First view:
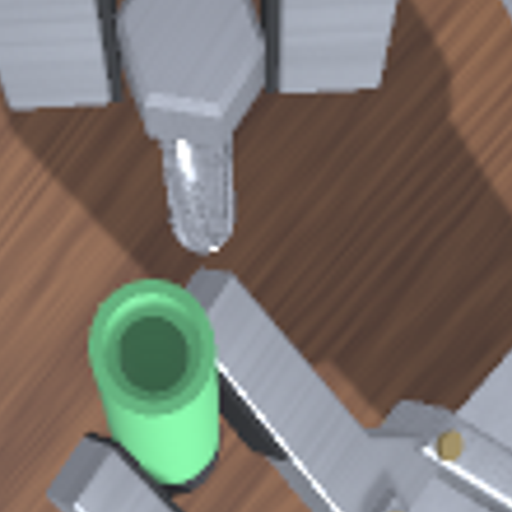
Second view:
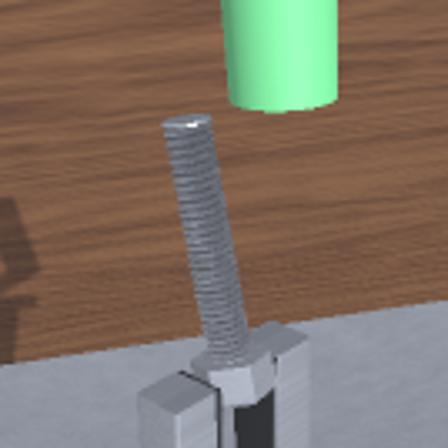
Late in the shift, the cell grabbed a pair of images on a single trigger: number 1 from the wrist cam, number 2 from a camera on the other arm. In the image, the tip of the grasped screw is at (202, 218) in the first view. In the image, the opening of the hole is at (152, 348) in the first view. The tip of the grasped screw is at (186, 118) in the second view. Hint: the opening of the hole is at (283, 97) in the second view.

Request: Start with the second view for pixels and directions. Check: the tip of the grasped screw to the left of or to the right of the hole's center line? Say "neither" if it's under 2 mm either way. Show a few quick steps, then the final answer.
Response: Tip at (186, 118), hole at (283, 97)
Gap along the axis ≈ 3.0 mm
Pushed straight in, it lands at (183, 96)
Its miss has a component of 99.9 px left
Scale that way ≈ 6.75 px/mm
Offset = 99.9 / 6.75 = 14.8 mm
Answer: left
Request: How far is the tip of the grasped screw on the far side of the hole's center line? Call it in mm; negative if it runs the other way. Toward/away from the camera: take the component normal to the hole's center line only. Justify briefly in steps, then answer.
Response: The second view: tip at (186, 118), hole at (283, 97)
The first view: tip at (202, 218), hole at (152, 348)
Let g be the gap along the axis, d the offset away from the second view's camera, and s the offset to the right in the second view
s ≈ -14.8 mm
In the second view it looks 2.3 mm out along the axis: 0.98 g - 0.21 d - 0.01 s = 2.3
In the first view it looks 12.7 mm out along the axis: 0.37 g + 0.7 d - 0.61 s = 12.7
Solving: g = 3.0 mm, d = 3.7 mm
Answer: 3.7
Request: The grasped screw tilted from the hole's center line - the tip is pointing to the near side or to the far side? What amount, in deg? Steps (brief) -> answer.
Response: Tip at (186, 118)
30 mm back along its center line: (222, 315)
If it were straight, that would be at (207, 312)
The difference has a component of 5.9 px to the near side
At about 2.4 px/mm, that's 5.9 / 2.4 = 2.5 mm
Its tail end leans asin(2.5 / 30) = 5° that way, so its tip points to the far side
Answer: far side, 5°
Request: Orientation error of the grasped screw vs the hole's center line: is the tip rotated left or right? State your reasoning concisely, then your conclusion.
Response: Tip at (186, 118)
30 mm back along its center line: (222, 315)
If it were straight, that would be at (207, 312)
The difference has a component of 15.2 px right
At about 5.83 px/mm, that's 15.2 / 5.83 = 2.6 mm
Its tail end leans asin(2.6 / 30) = 5° that way, so its tip points left
Answer: left
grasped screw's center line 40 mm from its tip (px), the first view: (191, 52)
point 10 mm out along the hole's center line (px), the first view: (146, 312)
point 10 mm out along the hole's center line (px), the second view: (287, 170)
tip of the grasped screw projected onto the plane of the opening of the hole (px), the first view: (203, 230)
